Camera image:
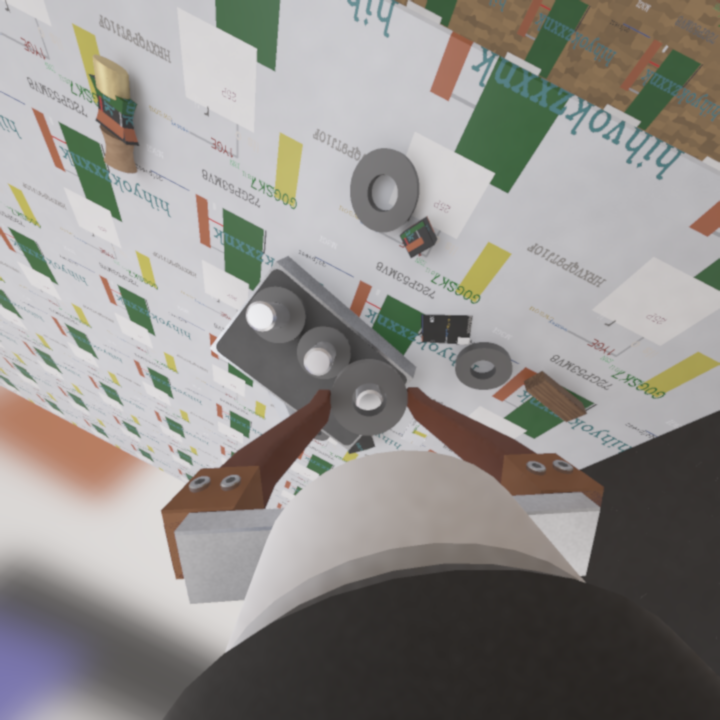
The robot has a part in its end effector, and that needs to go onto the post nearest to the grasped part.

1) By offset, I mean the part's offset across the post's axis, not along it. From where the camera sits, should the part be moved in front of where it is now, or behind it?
behind
